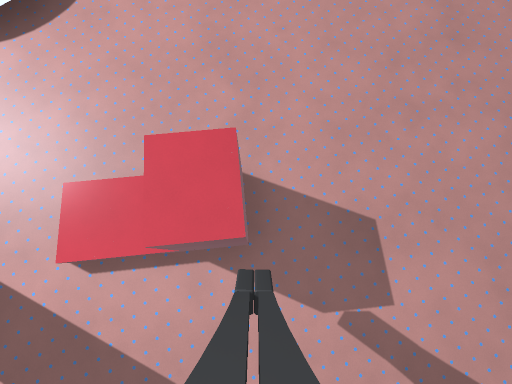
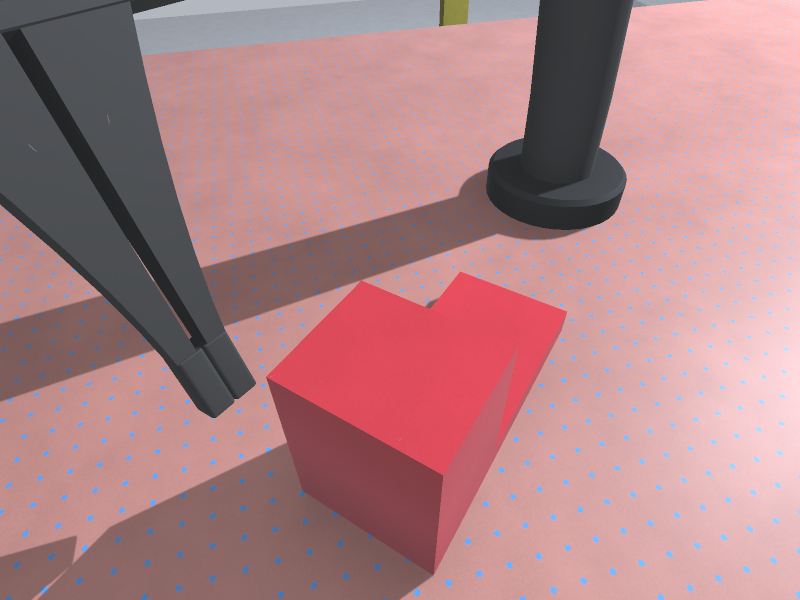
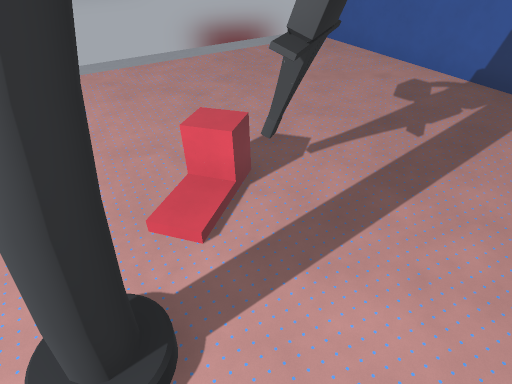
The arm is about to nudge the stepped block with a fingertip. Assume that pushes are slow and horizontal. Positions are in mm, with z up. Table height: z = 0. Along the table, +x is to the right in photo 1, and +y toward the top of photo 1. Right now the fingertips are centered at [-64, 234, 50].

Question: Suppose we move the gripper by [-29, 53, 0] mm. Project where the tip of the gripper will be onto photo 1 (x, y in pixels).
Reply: [206, 187]

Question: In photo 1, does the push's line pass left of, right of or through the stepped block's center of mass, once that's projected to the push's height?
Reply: Right of it

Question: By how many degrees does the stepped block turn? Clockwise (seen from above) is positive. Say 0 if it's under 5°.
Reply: -22

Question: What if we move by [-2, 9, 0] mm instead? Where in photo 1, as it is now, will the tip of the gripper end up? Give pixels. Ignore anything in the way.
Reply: [251, 262]

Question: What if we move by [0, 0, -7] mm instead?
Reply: [254, 278]

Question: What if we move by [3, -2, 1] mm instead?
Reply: [258, 282]

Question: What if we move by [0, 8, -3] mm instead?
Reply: [253, 264]

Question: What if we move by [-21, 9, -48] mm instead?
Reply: [226, 261]

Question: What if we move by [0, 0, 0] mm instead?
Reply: [254, 280]
